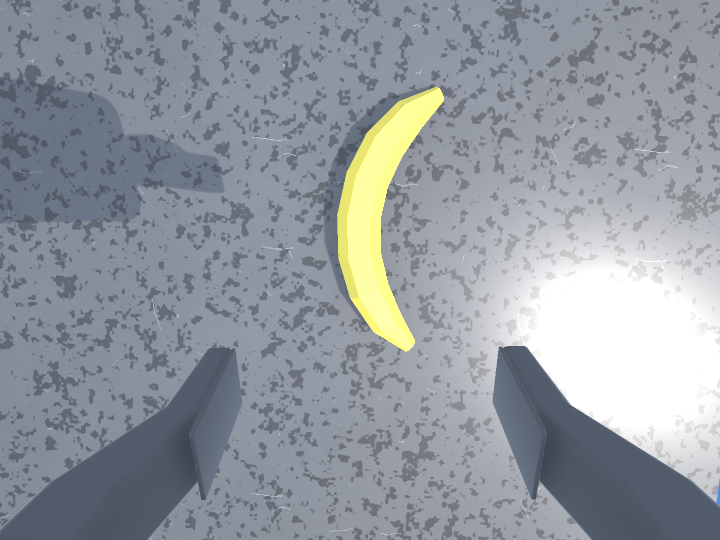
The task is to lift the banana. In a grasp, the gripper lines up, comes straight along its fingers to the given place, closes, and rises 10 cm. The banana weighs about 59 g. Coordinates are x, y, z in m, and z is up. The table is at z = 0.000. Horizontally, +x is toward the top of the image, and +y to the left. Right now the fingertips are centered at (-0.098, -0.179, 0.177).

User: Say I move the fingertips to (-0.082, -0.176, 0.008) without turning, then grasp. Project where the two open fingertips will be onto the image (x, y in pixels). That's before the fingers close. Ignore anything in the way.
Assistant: (305, 258) and (415, 257)

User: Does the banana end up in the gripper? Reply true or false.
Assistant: true

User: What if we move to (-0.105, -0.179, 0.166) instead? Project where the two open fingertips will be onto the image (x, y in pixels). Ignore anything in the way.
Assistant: (250, 385) and (483, 384)

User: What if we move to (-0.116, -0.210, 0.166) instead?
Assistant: (355, 423) and (588, 422)

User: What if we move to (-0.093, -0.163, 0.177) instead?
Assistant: (179, 359) and (435, 358)

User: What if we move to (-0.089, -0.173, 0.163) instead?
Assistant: (231, 331) and (462, 329)
